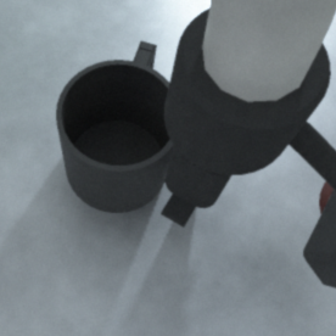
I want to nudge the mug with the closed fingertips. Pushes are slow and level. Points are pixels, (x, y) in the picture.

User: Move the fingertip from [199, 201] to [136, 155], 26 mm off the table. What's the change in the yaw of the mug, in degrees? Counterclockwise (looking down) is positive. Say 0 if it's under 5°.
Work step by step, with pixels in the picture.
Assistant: In the picture, it goes mostly left.
The center of mass is at [120, 138]. Projected to the push's height, it's at [119, 143].
The push's line passes through the center of mass.
Pushing left, through the center of mass, slides it with almost no turn.
Answer: 0
